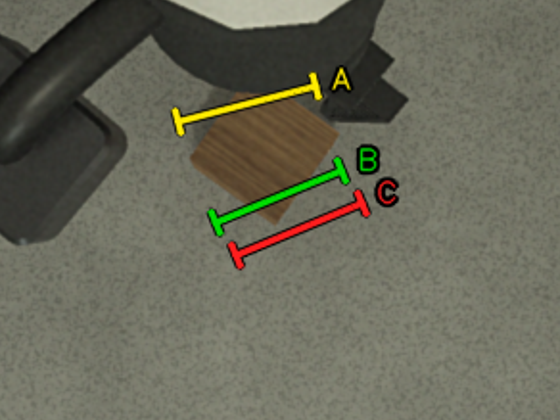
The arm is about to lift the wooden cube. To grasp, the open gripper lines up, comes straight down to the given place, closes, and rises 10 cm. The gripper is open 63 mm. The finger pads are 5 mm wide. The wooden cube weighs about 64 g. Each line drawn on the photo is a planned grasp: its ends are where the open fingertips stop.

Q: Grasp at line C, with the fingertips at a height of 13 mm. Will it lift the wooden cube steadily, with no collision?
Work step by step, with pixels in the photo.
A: Open fingertips: [236, 255] and [361, 203]
Way in: clear.
Between the pads: nothing. They close 3 mm to the side of it.
Answer: No
